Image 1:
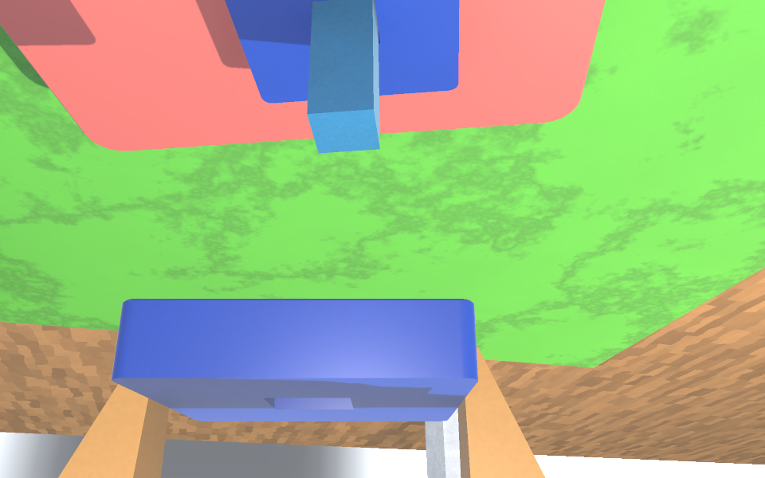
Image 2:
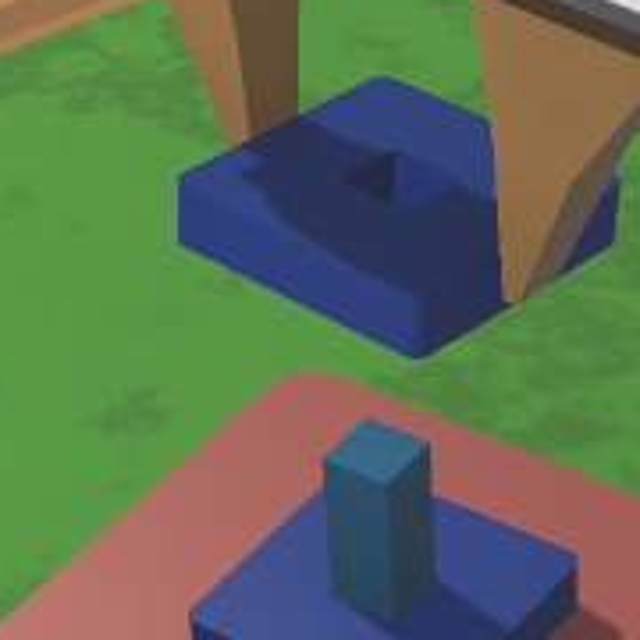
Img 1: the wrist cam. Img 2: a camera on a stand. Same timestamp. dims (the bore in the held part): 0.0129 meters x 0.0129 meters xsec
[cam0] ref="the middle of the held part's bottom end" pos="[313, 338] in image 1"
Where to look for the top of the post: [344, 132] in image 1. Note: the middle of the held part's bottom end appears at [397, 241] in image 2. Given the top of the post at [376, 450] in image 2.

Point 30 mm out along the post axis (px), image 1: [342, 276]
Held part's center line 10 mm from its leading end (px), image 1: [311, 401]
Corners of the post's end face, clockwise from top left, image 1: [306, 114], [373, 109], [380, 149], [318, 153]
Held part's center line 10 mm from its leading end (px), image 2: [400, 181]
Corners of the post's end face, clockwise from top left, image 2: [321, 458], [366, 416], [430, 442], [385, 484]
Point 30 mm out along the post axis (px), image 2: [367, 293]
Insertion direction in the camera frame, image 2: [0.04, 0.73, 0.68]
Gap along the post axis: 40 mm
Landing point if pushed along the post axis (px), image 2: [407, 455]
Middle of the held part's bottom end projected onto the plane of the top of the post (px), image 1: [320, 139]
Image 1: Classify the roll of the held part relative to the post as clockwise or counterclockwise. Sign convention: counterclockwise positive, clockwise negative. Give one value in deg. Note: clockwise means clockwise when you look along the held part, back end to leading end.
-5
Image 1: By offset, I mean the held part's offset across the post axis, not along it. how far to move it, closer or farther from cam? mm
closer, 2 mm
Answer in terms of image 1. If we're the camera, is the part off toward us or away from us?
away from us
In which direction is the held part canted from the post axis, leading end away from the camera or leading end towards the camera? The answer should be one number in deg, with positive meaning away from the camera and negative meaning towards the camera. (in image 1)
-7
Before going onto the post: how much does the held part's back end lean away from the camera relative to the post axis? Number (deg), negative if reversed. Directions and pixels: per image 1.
+7
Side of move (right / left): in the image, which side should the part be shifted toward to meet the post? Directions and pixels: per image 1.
Right
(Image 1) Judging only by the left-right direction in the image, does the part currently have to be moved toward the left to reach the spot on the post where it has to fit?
No
